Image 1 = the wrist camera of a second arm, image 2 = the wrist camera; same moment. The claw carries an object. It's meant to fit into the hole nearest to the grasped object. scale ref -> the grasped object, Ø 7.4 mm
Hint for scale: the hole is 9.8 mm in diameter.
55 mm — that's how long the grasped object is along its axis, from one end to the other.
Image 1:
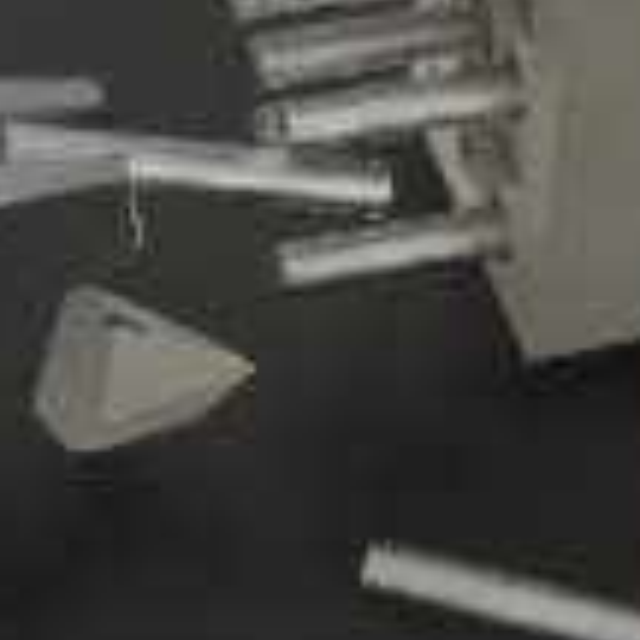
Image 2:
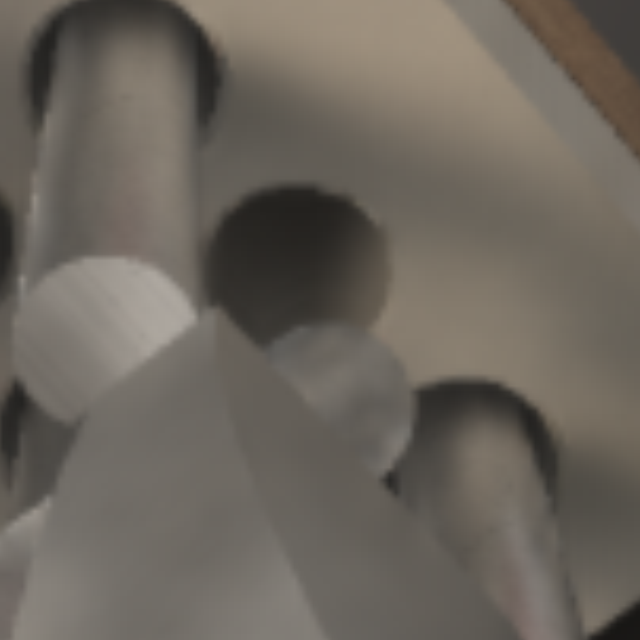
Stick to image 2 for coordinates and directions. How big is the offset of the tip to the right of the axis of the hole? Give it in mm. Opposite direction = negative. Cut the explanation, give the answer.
0.9

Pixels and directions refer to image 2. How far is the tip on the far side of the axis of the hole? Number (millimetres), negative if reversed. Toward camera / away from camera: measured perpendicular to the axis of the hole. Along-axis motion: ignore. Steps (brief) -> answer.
Image 2: tip at [332, 405], hole at [297, 279]
Image 1: tip at [378, 188], hole at [505, 160]
Let g be the gap along the axis, d the offset away from image 2's camera, and s the offset to the right in image 2
s ≈ 0.9 mm
In image 2 it looks 5.6 mm out along the axis: 0.38 g + 0.92 d - 0.01 s = 5.6
In image 1 it looks 18.0 mm out along the axis: 0.96 g + 0.28 d - 0.05 s = 18.0
Solving: g = 19.3 mm, d = -1.9 mm
=> -1.9
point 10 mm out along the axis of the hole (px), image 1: [438, 173]
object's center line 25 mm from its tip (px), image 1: [212, 170]
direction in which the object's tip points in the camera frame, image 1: [0.89, 0.15, 0.42]
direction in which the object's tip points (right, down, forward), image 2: [0.25, 0.04, 0.97]
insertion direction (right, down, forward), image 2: [0.01, -0.23, 0.97]
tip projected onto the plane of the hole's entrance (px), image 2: [311, 242]
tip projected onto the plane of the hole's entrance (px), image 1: [510, 163]
